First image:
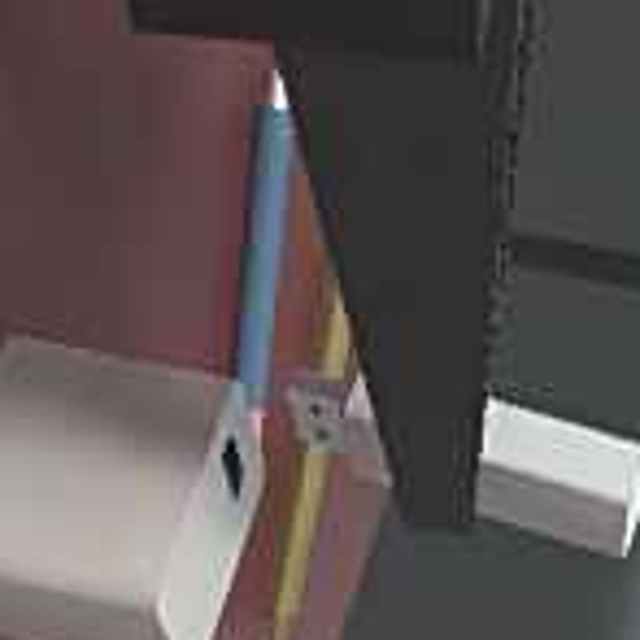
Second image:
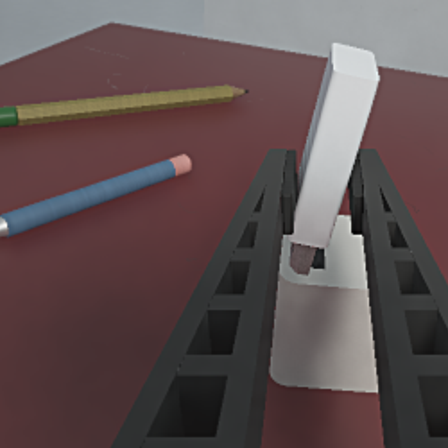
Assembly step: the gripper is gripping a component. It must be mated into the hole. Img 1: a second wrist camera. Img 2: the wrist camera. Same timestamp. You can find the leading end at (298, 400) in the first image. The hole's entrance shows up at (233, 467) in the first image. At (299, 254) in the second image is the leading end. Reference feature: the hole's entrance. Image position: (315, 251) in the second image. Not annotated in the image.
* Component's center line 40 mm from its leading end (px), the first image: (572, 485)
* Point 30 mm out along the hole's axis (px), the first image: (431, 509)
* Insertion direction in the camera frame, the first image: [-0.98, -0.20, 0.09]
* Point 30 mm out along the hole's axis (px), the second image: (327, 150)
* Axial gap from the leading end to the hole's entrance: 10.2 mm
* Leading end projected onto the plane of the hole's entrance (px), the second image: (295, 289)
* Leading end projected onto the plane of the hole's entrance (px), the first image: (227, 385)
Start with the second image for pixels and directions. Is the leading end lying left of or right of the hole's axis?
Left
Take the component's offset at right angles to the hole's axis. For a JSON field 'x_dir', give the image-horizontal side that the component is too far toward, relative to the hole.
left
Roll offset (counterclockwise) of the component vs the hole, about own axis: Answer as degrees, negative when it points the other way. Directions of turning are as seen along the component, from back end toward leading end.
0
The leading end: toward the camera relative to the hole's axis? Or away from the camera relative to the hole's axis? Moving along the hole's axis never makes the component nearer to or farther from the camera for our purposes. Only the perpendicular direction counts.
Toward
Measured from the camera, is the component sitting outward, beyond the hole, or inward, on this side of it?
Inward
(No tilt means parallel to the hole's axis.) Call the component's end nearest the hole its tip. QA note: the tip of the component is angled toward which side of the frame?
Left
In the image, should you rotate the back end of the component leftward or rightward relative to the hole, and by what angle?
Leftward, 8°
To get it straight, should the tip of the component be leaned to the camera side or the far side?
Lean it 2° to the camera side.
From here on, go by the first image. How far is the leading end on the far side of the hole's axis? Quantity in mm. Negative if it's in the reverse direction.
-11.8
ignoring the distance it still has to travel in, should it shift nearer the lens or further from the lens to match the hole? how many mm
further from the lens, 11.8 mm
